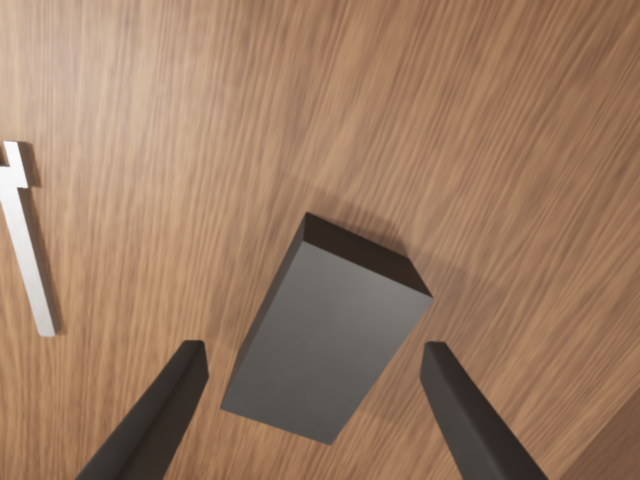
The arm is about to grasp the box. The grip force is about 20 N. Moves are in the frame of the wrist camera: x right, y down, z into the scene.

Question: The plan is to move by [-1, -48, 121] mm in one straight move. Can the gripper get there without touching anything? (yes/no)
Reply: yes
